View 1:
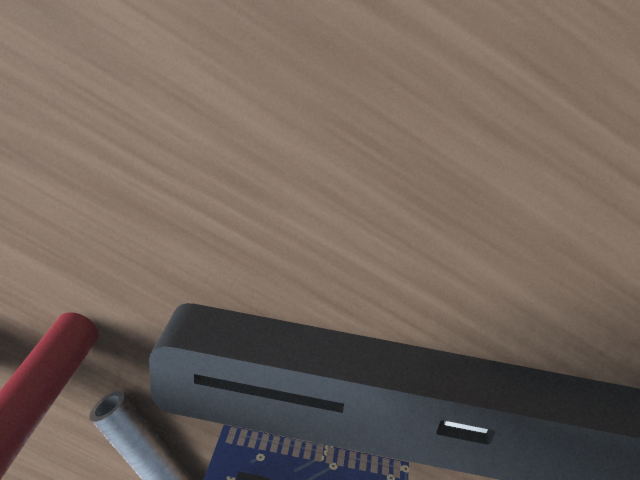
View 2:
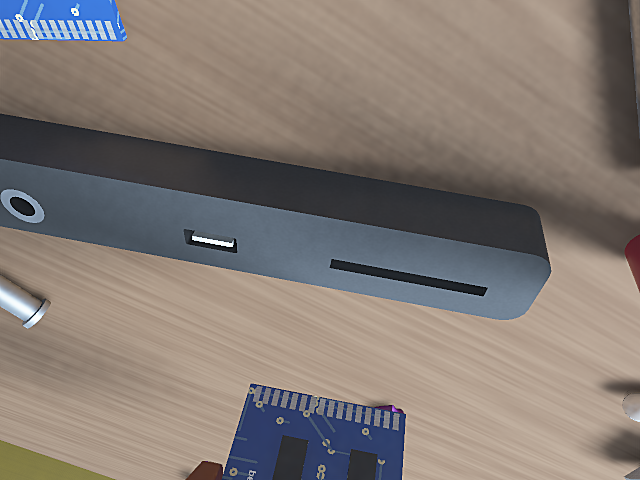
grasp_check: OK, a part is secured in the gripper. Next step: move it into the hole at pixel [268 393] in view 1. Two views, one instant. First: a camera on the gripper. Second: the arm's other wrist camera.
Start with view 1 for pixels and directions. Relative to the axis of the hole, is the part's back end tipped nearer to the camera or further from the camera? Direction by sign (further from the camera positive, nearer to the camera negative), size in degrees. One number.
-2
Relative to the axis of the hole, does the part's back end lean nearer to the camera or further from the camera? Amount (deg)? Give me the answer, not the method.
2° nearer
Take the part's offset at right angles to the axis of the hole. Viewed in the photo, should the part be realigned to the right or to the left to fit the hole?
Left
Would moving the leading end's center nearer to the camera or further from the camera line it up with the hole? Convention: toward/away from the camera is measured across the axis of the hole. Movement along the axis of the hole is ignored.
further
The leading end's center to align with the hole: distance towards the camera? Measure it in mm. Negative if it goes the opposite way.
-17
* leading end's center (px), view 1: (315, 445)
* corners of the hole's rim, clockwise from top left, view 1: (194, 373), (344, 403), (342, 413), (194, 383)
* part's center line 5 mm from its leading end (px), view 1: (310, 468)
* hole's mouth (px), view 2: (407, 277)
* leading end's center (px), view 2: (327, 399)
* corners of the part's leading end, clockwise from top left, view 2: (250, 382), (406, 413), (404, 416), (251, 386)
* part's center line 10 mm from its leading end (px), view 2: (319, 445)
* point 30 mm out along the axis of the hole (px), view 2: (398, 399)
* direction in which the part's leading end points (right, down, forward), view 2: [0.17, -0.72, 0.68]
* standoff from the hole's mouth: 25 mm
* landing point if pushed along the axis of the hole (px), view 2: (343, 310)
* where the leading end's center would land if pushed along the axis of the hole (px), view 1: (331, 352)
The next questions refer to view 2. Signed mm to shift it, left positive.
-14 mm
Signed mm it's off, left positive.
14 mm
